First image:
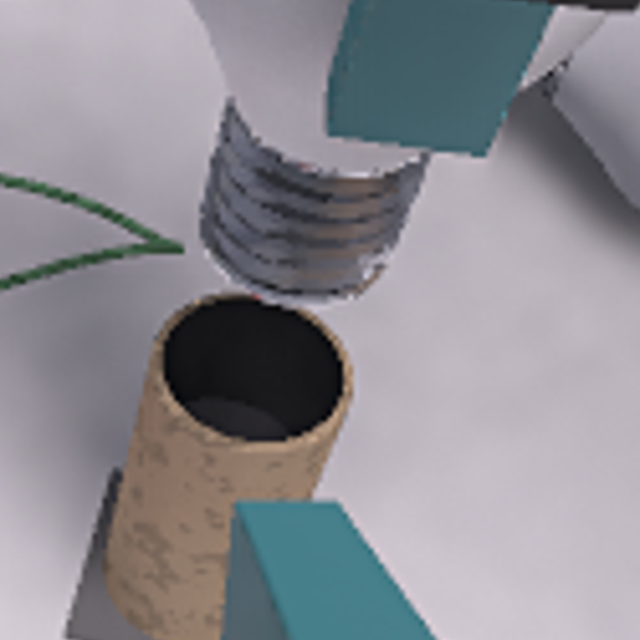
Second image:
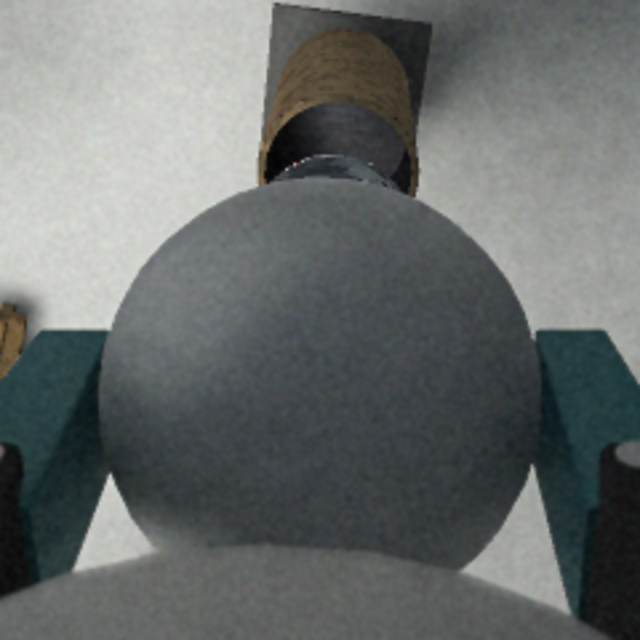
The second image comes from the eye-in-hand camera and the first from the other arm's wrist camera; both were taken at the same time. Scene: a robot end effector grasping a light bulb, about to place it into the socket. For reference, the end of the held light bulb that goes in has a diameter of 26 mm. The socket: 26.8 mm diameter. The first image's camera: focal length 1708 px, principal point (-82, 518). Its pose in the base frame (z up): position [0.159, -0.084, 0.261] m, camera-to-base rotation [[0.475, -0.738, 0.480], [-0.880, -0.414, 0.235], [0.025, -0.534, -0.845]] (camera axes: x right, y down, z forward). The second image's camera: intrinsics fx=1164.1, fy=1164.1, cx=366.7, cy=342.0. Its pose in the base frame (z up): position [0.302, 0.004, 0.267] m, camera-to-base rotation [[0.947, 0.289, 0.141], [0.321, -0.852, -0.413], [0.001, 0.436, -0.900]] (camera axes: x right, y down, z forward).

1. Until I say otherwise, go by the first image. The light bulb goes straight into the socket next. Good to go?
Yes. It's lined up and straight, so push it straight in.
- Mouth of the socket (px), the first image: (252, 368)
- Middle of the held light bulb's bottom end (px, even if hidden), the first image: (293, 238)
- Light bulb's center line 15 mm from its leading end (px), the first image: (318, 158)
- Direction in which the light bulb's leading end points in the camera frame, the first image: [-0.03, 0.54, 0.84]
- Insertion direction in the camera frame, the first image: [-0.03, 0.53, 0.85]
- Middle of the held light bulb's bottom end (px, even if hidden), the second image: (333, 228)
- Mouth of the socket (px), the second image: (338, 174)
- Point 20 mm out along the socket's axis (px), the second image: (335, 211)
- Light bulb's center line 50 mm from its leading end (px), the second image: (323, 371)
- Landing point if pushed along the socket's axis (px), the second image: (337, 174)
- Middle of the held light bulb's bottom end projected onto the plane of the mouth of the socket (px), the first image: (252, 368)
